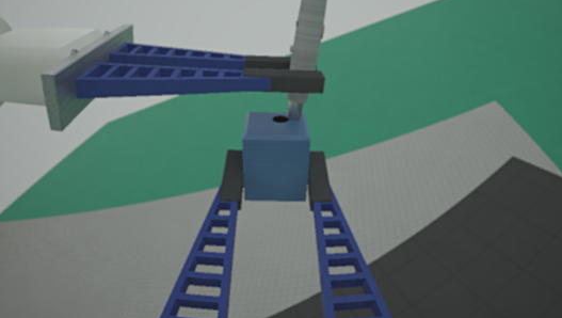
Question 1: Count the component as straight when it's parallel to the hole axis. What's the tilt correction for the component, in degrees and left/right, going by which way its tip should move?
7° right

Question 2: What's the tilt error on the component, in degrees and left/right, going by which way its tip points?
7° left

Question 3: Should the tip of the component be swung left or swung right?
It should be swung right.

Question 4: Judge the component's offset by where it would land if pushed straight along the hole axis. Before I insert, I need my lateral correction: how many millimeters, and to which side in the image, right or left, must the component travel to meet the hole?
6 mm, left

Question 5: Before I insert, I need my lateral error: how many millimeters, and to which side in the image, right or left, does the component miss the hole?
6 mm, right

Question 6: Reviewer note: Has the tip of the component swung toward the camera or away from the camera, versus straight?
The tip has swung 3° toward the camera.
